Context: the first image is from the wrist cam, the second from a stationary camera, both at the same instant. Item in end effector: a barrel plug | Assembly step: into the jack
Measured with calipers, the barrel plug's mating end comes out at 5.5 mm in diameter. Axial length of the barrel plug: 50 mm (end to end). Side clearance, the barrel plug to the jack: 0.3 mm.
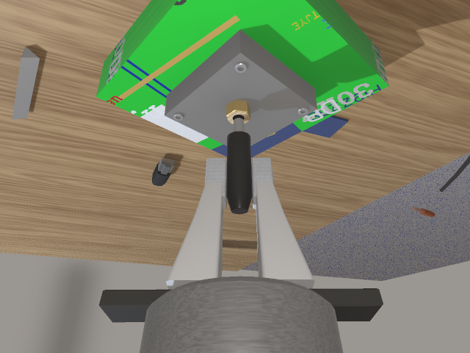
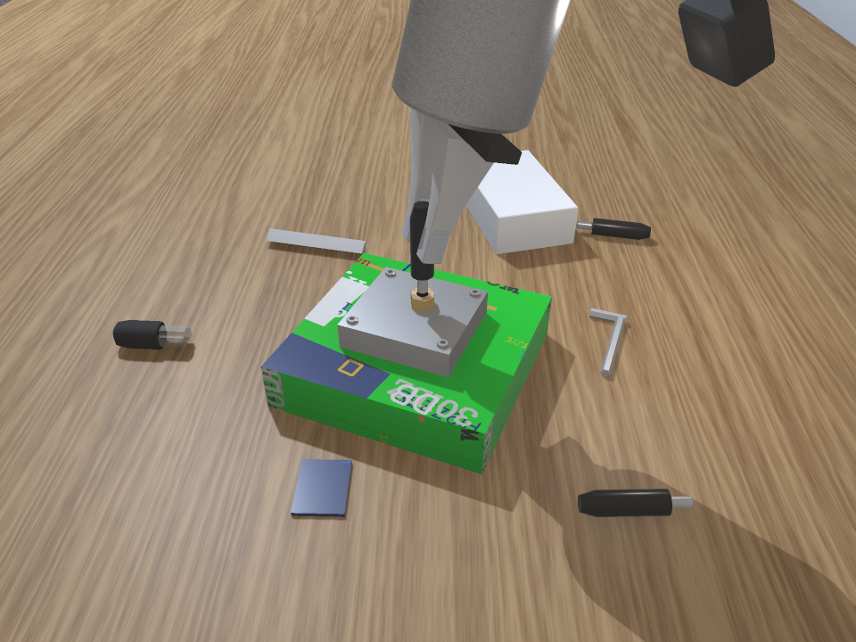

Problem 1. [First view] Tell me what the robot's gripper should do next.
It's lined up and straight, so push it straight in.
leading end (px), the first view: (238, 119)
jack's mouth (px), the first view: (238, 118)
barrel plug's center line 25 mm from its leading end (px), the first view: (239, 162)
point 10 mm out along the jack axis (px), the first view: (238, 134)
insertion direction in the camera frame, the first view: [0.00, -0.89, 0.45]
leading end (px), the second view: (422, 291)
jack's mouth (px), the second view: (422, 293)
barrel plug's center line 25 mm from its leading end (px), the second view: (422, 250)
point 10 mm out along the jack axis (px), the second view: (422, 277)
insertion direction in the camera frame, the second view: [0.00, 0.79, 0.61]
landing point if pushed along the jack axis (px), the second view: (422, 293)
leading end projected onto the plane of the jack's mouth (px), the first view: (238, 118)
